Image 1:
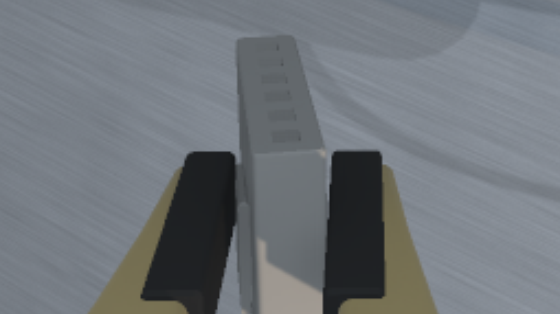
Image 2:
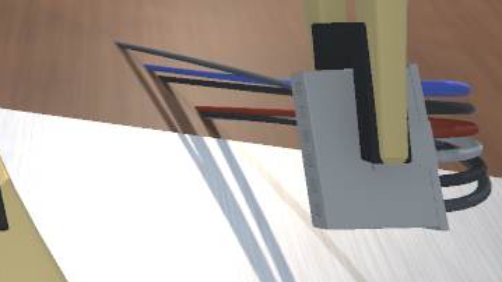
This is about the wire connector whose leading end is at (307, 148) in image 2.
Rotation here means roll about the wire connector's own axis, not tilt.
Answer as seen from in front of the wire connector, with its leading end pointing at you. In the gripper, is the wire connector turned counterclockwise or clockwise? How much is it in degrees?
8.9° counterclockwise

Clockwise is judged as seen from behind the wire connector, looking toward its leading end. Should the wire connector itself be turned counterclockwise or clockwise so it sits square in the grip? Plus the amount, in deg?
8.9° counterclockwise

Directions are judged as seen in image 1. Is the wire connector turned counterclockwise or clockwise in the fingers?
counterclockwise
